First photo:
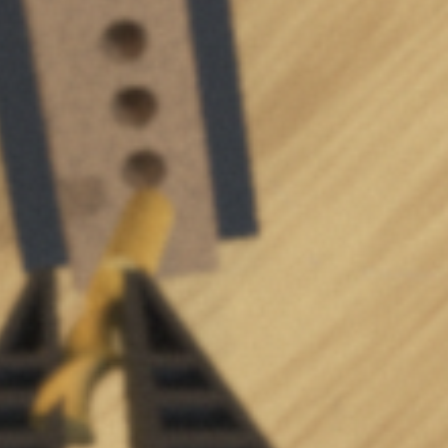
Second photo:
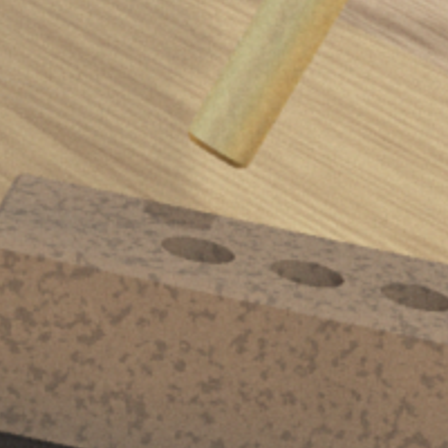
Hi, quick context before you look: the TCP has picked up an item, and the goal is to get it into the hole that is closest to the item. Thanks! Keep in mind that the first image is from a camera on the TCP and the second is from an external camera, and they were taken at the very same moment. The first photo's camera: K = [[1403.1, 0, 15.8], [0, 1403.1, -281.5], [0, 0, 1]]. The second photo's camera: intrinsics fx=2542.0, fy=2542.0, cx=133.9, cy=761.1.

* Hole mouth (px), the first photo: (143, 170)
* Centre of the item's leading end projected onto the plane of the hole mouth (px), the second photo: (195, 248)
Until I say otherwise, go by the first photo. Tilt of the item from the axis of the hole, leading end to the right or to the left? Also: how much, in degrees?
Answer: 11 degrees right
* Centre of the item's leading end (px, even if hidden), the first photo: (149, 211)
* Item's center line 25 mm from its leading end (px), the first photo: (121, 281)
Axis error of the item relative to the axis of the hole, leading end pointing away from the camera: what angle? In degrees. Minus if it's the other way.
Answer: 20
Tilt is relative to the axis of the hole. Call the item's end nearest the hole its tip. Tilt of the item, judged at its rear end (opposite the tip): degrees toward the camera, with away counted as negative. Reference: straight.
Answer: 20°
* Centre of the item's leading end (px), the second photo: (214, 154)
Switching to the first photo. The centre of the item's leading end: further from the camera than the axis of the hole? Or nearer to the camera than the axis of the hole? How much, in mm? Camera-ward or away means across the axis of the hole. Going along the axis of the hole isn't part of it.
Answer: 0 mm
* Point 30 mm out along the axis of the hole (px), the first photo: (176, 323)
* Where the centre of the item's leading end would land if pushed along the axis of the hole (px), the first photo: (141, 172)
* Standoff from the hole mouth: 9 mm
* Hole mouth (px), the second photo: (198, 250)
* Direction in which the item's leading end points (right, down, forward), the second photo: [-0.51, 0.81, 0.28]
